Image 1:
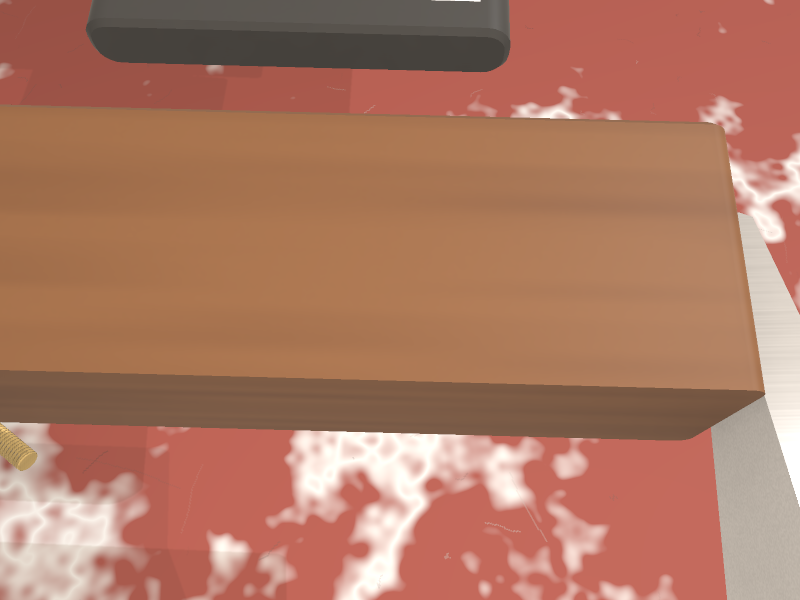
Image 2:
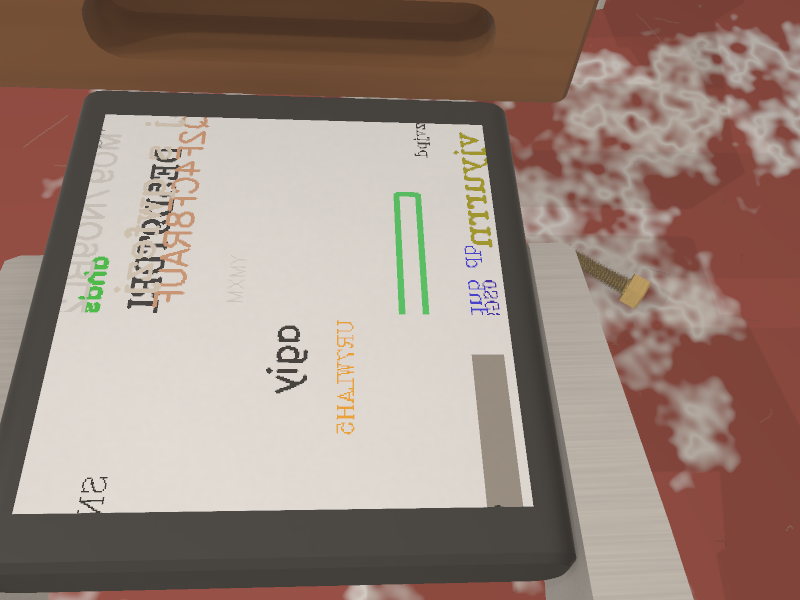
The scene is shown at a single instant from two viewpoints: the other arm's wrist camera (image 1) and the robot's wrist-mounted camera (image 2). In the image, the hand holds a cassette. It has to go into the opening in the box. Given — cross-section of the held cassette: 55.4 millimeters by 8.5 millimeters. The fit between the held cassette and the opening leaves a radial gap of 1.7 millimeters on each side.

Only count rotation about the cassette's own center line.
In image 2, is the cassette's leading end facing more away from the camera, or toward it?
away
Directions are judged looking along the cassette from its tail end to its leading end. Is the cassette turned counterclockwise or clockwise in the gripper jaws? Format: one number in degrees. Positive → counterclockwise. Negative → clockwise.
-4
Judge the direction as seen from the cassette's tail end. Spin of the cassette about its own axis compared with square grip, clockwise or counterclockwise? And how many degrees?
4° clockwise
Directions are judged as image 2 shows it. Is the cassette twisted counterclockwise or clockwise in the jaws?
clockwise
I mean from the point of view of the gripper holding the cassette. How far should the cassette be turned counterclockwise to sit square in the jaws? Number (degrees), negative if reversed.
4
